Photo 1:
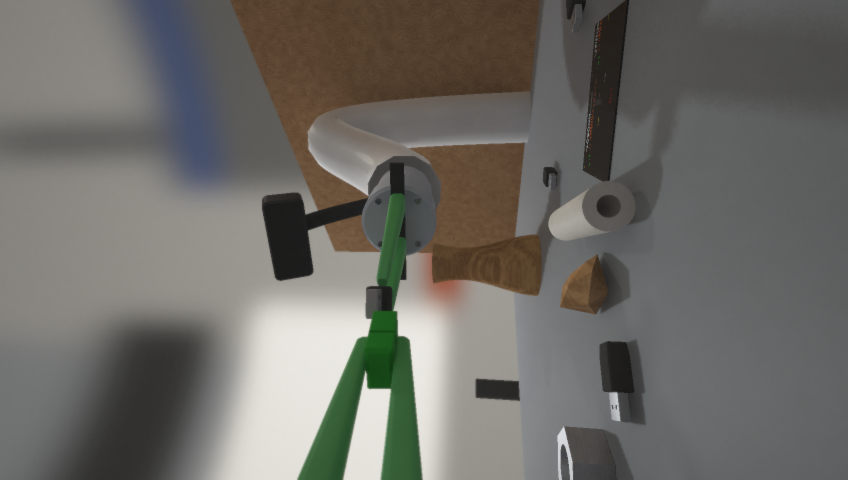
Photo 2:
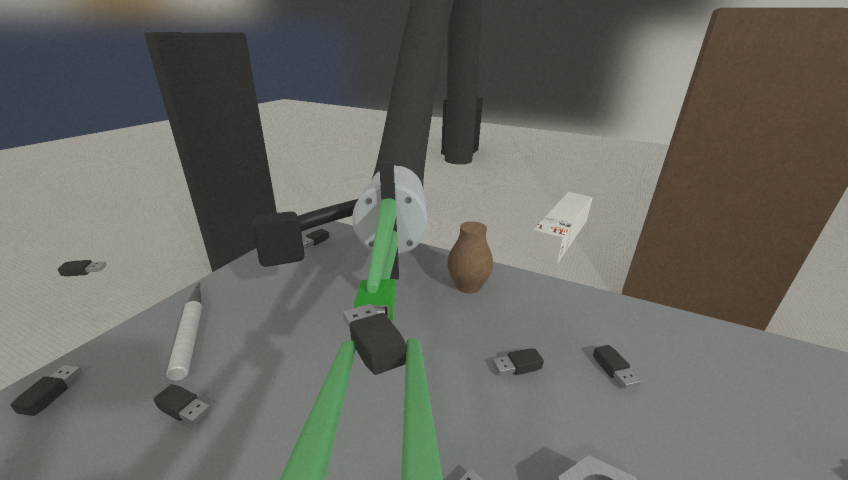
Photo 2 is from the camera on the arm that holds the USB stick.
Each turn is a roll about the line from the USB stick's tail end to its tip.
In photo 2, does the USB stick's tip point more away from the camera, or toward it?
Away
